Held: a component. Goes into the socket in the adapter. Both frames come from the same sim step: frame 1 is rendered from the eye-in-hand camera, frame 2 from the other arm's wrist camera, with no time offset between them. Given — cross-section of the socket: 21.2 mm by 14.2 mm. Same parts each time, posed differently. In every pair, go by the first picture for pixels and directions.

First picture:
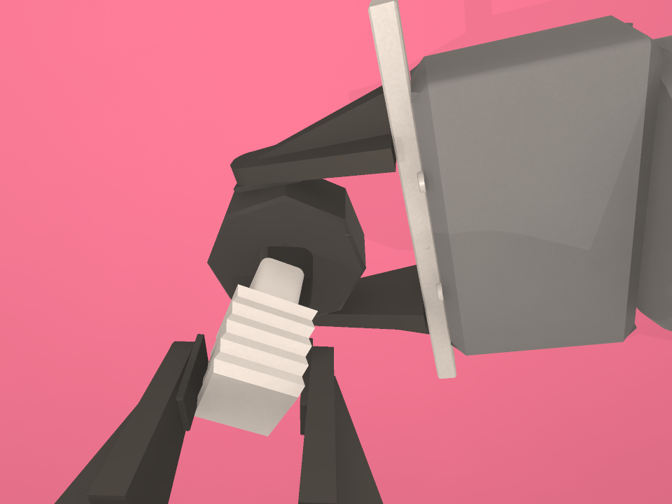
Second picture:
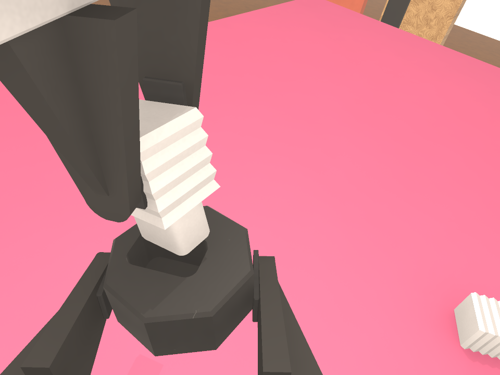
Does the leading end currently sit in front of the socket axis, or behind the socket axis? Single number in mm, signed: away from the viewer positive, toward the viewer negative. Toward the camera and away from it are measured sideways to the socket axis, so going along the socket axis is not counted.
-1.4
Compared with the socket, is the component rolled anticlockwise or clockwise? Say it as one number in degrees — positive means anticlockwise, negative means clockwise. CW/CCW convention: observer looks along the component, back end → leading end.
-21
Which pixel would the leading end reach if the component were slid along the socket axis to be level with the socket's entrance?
(276,272)
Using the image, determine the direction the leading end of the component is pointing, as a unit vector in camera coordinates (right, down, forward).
[0.11, -0.72, 0.69]
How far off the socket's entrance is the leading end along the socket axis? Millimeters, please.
4.3 mm

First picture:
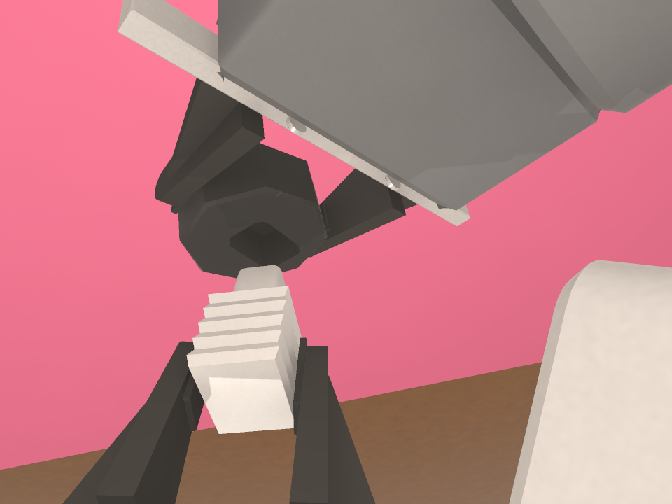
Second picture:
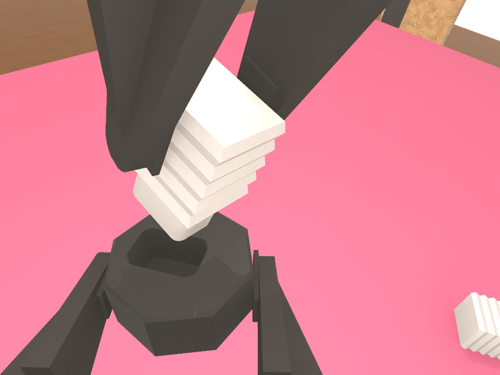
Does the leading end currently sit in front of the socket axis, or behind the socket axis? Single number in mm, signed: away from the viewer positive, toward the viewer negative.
-3.0
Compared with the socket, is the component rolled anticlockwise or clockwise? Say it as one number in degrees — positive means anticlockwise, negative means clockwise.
-25
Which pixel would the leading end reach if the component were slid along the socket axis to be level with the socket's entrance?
(258,240)
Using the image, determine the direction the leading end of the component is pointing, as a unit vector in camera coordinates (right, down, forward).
[0.02, -0.57, 0.82]
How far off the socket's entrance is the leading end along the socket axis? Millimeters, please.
17.9 mm
